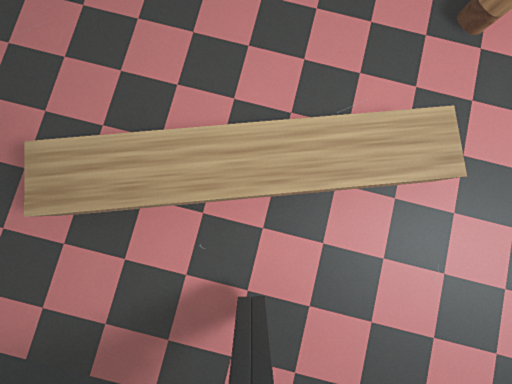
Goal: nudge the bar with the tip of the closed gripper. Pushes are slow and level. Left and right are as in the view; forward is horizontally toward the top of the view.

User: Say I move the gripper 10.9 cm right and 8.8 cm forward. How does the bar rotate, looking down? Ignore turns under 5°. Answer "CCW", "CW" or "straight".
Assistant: CCW

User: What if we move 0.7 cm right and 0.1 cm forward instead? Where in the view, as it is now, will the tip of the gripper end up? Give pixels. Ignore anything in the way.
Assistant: (265, 304)
